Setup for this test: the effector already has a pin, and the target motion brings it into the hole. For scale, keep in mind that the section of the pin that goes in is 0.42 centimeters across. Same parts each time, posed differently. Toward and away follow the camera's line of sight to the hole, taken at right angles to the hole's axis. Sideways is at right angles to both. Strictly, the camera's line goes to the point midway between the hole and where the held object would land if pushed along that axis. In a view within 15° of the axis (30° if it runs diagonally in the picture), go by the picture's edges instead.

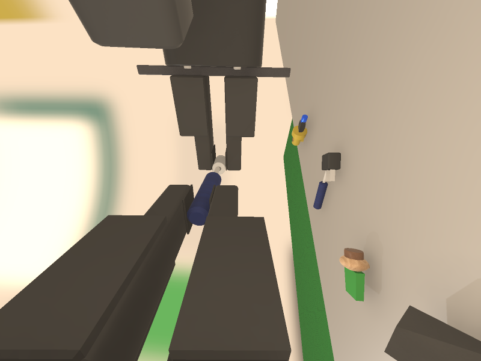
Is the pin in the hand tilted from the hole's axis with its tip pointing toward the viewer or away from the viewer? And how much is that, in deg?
Toward, 1°
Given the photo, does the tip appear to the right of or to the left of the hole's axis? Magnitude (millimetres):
Left, 0.7 mm
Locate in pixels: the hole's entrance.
(218, 168)
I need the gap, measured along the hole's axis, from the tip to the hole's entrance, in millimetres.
0.2 mm

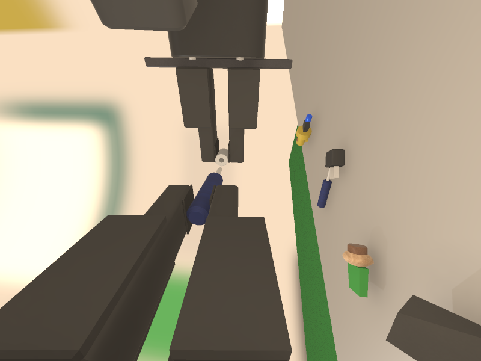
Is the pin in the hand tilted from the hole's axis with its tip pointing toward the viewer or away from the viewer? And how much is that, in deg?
Toward, 1°
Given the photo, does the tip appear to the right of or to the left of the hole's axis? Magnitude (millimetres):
Right, 1.9 mm
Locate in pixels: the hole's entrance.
(221, 160)
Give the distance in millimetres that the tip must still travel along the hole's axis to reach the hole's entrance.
Unclear from this far: about 0 to 17 mm. A closer look would help.

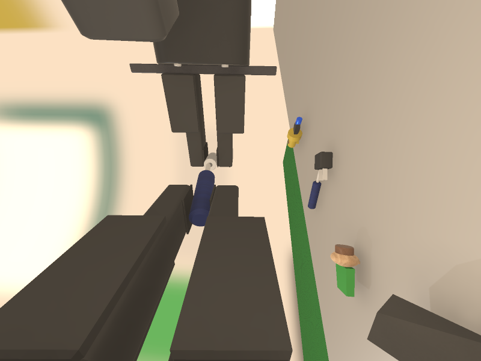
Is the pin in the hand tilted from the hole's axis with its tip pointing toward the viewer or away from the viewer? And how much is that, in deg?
Toward, 2°
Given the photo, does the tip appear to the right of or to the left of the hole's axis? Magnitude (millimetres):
Left, 1.9 mm
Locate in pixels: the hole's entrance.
(210, 164)
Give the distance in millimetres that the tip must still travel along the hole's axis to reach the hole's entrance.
Unclear from this far: about 0 to 17 mm. A closer look would help.

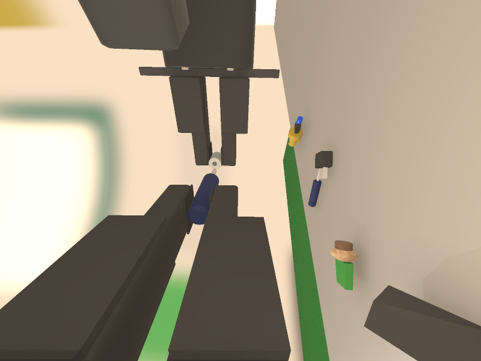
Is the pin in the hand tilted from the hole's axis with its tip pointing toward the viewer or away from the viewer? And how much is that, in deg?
Away, 1°
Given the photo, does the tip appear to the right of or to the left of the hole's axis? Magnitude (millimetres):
Right, 2.2 mm
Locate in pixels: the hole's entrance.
(214, 163)
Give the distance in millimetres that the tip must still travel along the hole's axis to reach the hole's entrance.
Unclear from this far: about 4 to 23 mm. A closer look would help.
